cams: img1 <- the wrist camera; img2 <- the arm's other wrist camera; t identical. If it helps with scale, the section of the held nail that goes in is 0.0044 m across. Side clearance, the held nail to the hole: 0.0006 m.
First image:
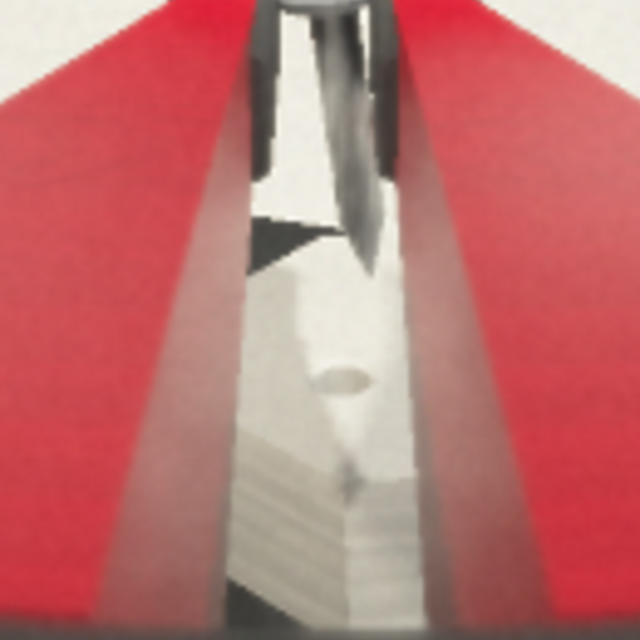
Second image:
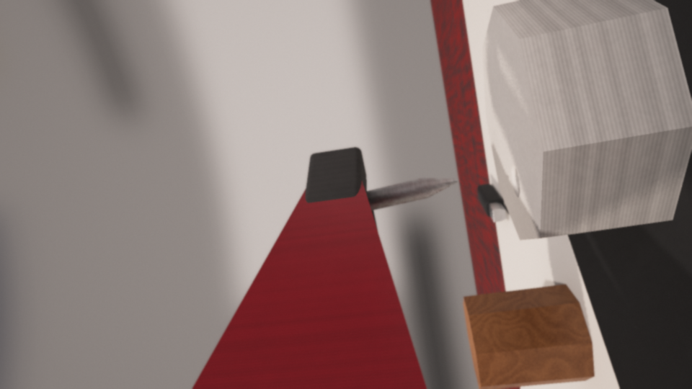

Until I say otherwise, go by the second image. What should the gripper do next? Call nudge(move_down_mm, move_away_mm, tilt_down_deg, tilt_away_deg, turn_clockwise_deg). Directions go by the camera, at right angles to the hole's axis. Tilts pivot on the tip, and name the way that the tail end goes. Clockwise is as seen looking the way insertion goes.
nudge(2.0, 2.4, -4, -4, 0)
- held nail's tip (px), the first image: [370, 276]
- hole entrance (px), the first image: [341, 376]
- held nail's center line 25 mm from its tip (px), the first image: [335, 30]
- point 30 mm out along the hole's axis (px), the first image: [330, 99]
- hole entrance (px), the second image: [515, 180]
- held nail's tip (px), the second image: [457, 180]
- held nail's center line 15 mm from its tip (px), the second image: [387, 196]
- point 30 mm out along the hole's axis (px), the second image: [374, 203]
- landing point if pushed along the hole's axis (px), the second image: [516, 170]
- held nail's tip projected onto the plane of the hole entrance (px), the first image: [373, 378]
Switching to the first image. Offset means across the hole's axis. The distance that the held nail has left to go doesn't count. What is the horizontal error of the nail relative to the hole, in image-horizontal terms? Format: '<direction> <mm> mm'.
right 3.1 mm
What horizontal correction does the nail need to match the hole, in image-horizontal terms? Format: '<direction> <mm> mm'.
left 3.1 mm
